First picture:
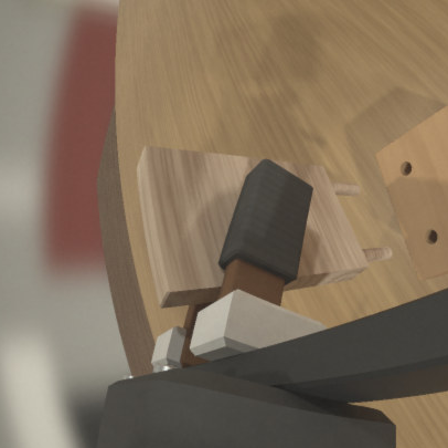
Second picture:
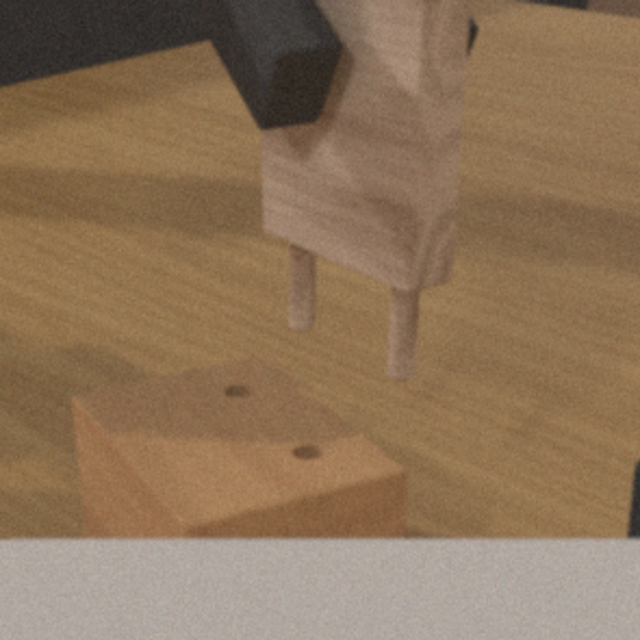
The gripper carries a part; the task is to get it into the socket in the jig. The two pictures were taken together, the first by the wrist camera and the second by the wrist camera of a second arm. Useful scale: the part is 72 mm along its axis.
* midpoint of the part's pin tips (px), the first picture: (371, 220)
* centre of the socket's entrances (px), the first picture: (418, 201)
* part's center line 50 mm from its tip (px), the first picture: (235, 221)
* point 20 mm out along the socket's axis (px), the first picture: (380, 199)
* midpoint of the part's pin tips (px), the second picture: (349, 352)
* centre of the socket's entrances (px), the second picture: (271, 420)
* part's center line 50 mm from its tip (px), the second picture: (359, 22)
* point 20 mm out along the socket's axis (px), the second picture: (270, 300)
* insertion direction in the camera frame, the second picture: [0.05, 0.86, 0.51]
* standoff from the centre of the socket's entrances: 8 mm
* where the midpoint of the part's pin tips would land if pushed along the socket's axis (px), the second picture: (348, 400)
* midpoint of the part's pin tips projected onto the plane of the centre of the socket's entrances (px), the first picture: (387, 220)
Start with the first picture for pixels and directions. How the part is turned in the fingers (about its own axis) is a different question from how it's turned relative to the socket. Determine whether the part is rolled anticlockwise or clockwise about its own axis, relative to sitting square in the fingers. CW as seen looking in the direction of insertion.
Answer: anticlockwise
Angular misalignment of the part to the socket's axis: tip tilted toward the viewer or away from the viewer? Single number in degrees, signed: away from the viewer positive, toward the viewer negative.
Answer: -1
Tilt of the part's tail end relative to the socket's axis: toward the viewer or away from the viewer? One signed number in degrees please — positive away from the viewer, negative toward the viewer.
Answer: 1
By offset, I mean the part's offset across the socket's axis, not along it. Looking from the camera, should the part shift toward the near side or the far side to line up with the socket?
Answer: Near side
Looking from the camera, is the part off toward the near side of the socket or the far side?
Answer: Far side
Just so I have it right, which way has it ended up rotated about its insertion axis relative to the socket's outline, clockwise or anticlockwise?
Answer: Anticlockwise
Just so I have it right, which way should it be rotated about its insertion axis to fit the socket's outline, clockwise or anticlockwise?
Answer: Clockwise
